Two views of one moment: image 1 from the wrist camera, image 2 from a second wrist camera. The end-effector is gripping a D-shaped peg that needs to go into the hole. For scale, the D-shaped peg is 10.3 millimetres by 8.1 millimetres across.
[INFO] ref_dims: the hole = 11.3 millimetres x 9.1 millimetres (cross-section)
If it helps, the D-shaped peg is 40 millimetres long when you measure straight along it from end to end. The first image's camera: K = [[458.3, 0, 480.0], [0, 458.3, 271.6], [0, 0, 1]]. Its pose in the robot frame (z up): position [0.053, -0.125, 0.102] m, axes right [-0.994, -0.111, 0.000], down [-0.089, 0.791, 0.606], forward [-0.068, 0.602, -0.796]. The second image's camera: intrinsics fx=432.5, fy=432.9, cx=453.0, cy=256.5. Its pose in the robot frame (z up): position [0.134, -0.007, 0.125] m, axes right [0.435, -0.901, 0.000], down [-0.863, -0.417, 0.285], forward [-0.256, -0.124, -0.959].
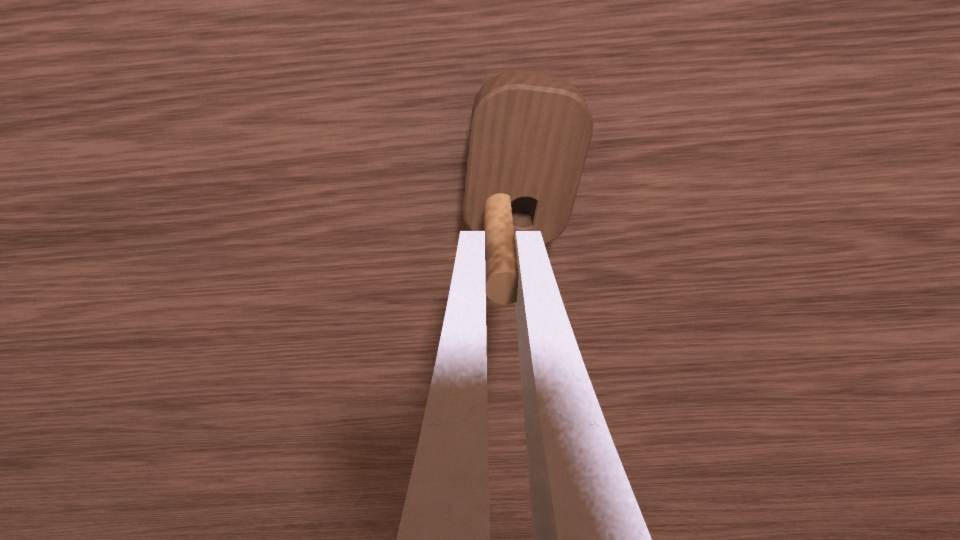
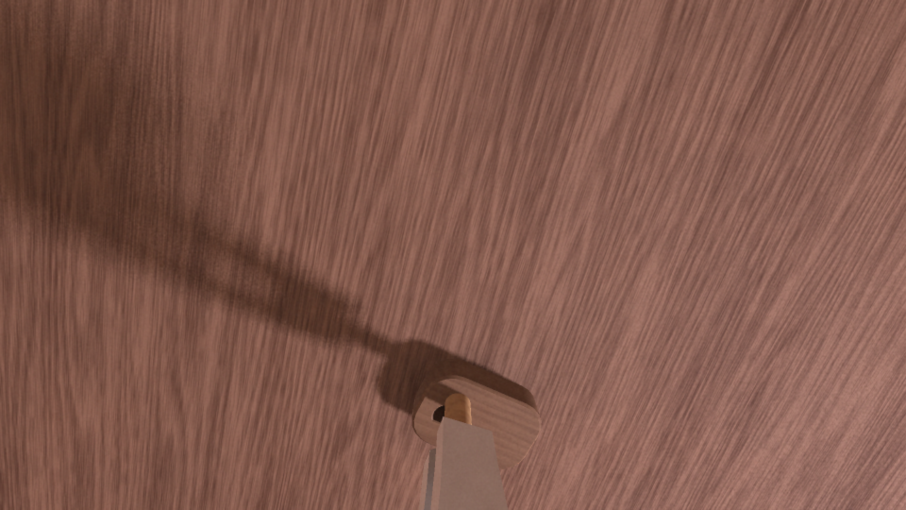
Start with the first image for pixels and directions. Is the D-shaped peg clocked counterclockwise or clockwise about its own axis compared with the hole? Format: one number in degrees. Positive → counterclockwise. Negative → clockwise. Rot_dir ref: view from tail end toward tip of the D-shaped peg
+6.4
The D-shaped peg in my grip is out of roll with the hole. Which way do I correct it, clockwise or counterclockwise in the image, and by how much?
Clockwise, by 6.4°.
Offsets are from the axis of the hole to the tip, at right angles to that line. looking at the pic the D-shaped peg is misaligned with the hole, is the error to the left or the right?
to the left
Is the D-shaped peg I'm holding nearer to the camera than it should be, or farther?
It's nearer than it should be.
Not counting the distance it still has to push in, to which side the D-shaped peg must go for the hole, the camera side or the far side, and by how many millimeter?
To the far side, 3.2 mm.
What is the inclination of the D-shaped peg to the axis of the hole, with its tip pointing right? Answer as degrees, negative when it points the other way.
0.0
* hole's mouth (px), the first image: (524, 213)
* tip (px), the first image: (500, 207)
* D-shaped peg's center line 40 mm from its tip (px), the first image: (505, 287)
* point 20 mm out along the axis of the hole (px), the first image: (529, 248)
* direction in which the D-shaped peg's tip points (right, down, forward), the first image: [0.00, -0.61, 0.80]
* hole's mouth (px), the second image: (446, 418)
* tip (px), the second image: (457, 404)
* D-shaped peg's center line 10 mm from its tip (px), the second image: (457, 420)
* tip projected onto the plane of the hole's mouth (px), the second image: (457, 404)
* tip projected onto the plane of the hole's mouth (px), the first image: (500, 207)
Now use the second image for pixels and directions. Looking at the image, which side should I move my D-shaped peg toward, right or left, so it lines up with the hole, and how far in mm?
Left, 4.6 mm
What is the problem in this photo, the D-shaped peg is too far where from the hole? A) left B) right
B
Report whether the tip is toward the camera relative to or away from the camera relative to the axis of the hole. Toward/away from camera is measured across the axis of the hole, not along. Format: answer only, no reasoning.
toward
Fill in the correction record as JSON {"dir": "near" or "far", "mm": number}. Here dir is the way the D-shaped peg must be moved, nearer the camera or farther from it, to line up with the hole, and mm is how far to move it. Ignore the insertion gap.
{"dir": "far", "mm": 6.7}
